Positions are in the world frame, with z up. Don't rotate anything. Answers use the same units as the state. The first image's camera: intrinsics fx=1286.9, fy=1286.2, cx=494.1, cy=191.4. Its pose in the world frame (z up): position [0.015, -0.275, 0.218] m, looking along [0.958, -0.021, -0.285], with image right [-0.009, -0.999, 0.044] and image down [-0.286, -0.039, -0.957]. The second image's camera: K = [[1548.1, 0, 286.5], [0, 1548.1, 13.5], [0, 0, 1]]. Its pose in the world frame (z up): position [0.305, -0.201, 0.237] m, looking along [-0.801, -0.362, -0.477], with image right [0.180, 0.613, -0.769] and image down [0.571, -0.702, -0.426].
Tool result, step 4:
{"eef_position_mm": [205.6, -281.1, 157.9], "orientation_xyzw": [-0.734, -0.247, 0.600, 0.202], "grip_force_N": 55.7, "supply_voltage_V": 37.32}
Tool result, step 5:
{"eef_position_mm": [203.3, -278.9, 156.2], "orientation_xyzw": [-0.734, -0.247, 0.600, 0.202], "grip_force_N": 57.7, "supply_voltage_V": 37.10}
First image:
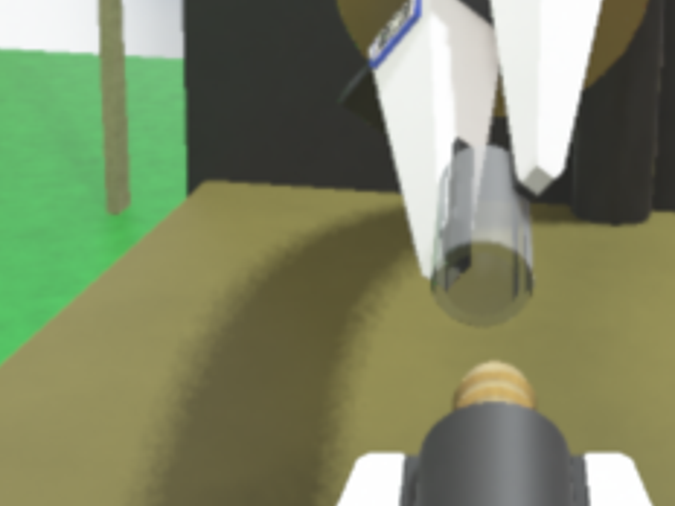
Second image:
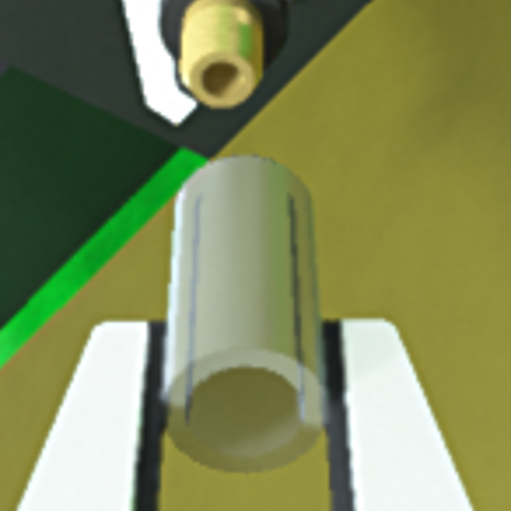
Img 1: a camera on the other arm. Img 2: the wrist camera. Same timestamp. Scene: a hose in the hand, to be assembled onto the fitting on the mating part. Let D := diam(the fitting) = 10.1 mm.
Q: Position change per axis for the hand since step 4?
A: [-2.3, 2.2, -1.7]
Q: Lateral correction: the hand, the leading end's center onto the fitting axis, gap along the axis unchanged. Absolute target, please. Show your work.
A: Now at [203.3, -278.9, 156.2]
Move by [-0.4, -1.7, 2.2]
x: 203.3 - 0.4 = 202.9
y: -278.9 - 1.7 = -280.6
z: 156.2 + 2.2 = 158.4
Answer: [202.9, -280.6, 158.4]
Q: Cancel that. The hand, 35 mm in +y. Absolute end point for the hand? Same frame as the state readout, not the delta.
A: [203.3, -243.9, 156.2]
